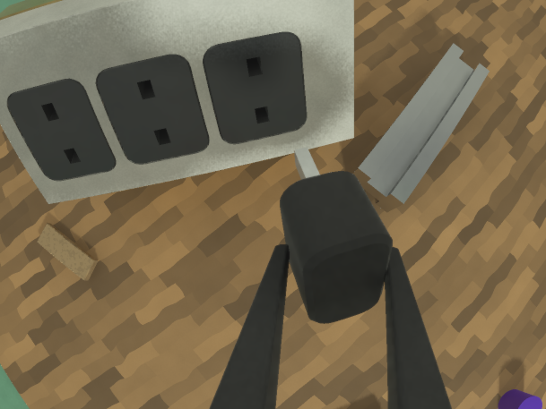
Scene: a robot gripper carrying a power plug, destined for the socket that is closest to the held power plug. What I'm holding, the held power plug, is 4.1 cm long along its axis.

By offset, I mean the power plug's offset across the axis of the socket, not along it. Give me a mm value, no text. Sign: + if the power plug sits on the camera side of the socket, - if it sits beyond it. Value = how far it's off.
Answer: -11.8

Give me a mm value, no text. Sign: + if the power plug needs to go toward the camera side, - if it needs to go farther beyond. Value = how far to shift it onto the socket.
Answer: 11.8

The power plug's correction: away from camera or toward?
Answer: Toward the camera.

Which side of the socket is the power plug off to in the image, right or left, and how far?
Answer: Right, 3.6 mm

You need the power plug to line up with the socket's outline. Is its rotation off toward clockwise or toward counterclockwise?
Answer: It's off toward clockwise.

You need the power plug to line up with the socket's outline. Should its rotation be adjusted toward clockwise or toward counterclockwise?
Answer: It should be adjusted toward counterclockwise.
